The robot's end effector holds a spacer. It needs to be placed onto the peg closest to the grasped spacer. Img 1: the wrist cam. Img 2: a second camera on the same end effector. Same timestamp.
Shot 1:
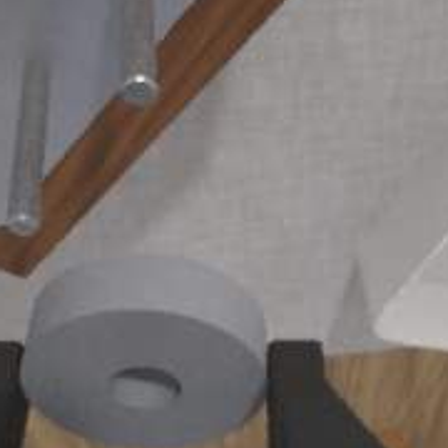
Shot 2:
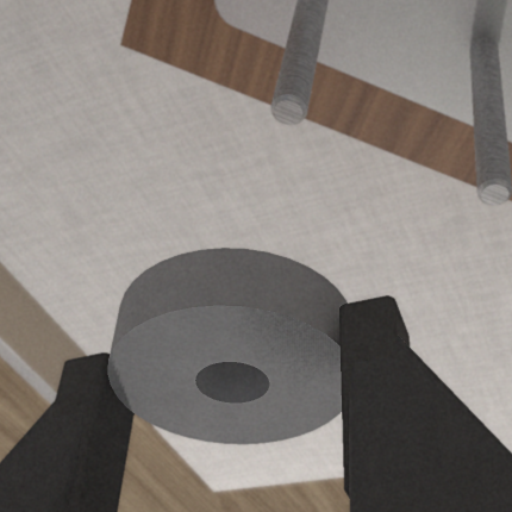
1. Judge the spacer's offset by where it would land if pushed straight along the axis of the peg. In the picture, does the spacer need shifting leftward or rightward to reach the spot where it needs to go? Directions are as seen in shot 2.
It needs shifting rightward.
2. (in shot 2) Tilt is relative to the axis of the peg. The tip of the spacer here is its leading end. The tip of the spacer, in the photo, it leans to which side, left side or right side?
left
